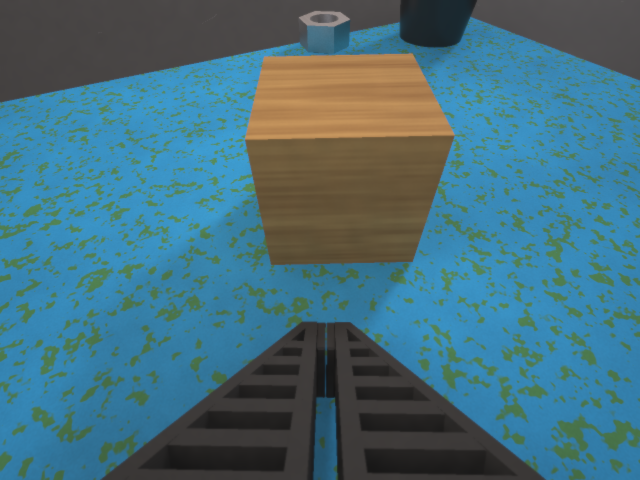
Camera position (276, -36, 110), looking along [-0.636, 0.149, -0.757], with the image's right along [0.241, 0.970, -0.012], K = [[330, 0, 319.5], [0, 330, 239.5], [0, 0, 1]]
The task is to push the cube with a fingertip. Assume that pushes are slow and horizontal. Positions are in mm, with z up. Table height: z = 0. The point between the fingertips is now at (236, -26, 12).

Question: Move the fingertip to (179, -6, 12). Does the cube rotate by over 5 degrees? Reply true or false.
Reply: false
